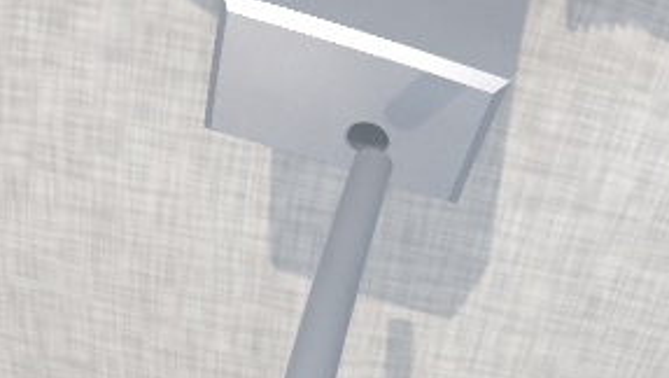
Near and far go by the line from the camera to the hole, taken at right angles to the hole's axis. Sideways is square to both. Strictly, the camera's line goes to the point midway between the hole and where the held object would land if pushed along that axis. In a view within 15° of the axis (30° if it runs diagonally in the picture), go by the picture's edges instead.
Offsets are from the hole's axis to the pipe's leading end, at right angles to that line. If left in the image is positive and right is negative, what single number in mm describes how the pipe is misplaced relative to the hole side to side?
-2.2 mm
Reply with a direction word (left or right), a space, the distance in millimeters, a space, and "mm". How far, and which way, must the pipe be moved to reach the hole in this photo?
left 2.2 mm
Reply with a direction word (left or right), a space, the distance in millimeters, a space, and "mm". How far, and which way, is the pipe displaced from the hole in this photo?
right 2.2 mm
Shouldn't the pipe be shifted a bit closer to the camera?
No
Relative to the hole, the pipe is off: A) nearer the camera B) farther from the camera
A
